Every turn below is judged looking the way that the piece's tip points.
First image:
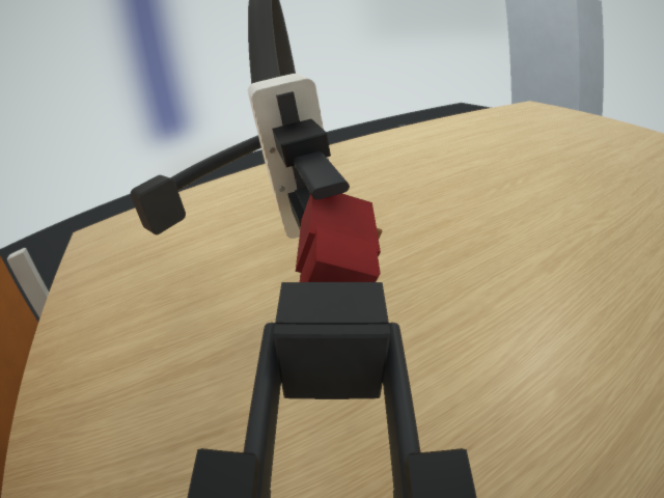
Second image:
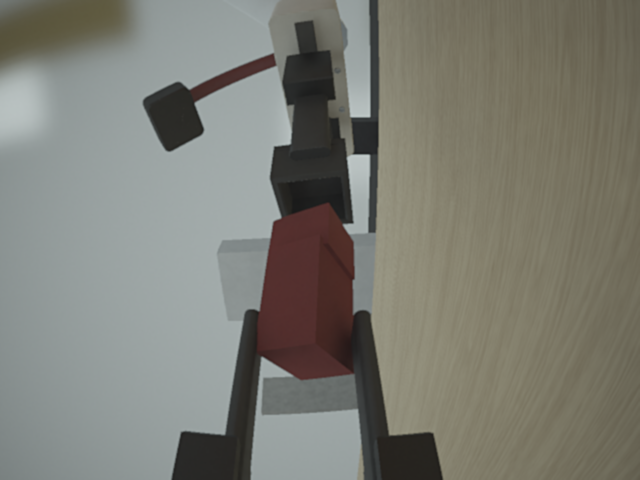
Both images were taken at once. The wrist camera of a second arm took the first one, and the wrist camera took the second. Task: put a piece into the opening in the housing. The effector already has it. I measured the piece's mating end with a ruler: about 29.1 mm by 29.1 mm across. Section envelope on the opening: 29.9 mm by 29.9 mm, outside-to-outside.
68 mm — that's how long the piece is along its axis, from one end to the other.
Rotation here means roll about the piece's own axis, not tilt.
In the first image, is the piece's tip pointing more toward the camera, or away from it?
toward
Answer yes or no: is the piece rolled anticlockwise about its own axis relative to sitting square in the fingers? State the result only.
yes
